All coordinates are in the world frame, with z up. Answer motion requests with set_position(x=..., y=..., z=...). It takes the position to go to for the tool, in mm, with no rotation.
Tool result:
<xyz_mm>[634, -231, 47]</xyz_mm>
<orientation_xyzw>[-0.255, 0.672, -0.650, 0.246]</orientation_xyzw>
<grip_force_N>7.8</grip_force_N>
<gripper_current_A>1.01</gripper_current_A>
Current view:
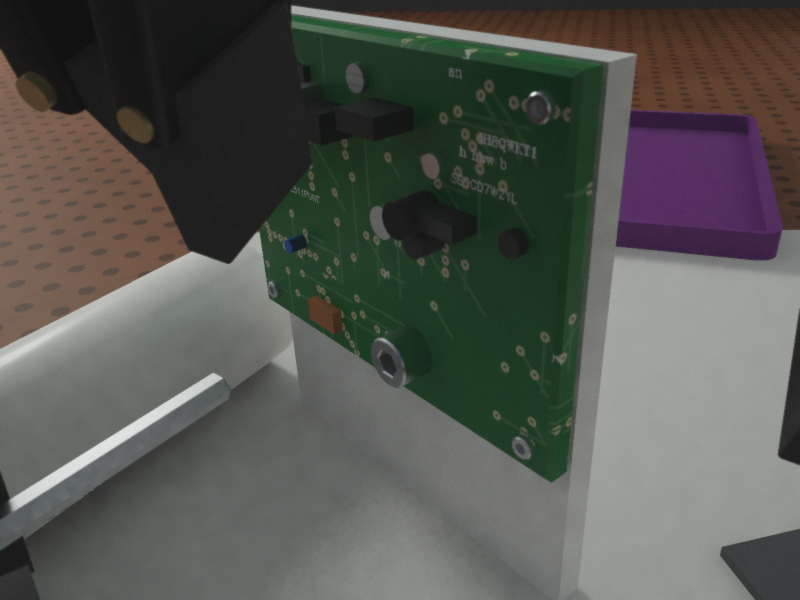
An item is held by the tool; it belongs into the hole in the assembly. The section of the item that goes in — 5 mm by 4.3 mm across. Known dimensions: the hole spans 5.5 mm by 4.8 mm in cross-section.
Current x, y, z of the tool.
[634, -231, 47]
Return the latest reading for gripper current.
1.01 A
